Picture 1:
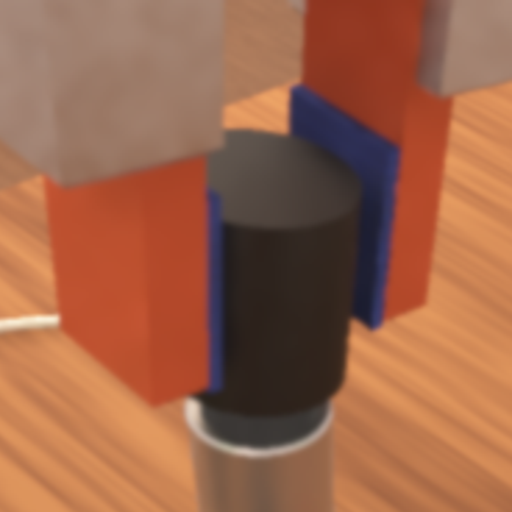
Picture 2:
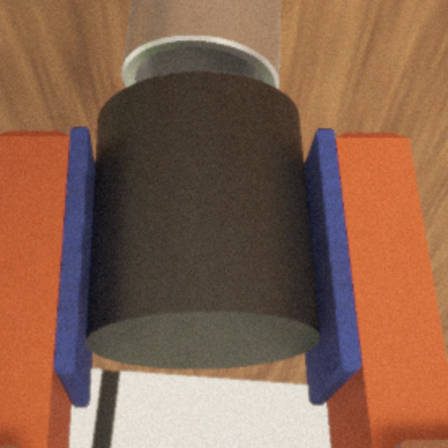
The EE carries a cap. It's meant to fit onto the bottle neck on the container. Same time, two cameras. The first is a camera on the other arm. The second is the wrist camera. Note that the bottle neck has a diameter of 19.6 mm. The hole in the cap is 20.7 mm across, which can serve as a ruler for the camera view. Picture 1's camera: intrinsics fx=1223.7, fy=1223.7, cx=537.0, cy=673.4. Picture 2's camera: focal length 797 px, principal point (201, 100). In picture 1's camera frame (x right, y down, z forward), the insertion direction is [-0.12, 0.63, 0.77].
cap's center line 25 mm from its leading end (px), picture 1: (258, 181)
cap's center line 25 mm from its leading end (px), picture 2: (203, 336)
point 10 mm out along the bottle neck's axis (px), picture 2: (193, 156)
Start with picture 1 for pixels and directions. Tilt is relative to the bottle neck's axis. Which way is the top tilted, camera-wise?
Away from the camera.
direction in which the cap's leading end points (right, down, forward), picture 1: [-0.18, 0.67, 0.72]
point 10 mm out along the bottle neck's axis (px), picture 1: (255, 342)
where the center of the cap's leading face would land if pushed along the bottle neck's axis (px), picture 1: (257, 400)
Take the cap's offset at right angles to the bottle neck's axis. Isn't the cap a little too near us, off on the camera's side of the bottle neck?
No
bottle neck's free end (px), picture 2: (199, 84)
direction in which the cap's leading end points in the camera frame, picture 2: [-0.02, -0.86, 0.51]
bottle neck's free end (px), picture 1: (259, 404)
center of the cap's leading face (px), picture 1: (254, 364)
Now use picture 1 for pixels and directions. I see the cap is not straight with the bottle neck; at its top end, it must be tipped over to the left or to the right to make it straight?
It must be tipped to the left.
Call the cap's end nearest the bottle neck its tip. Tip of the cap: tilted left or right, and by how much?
Left by 4.6°
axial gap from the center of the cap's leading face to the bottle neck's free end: 6 mm
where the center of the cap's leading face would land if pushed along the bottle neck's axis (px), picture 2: (202, 81)
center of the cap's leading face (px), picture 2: (198, 123)
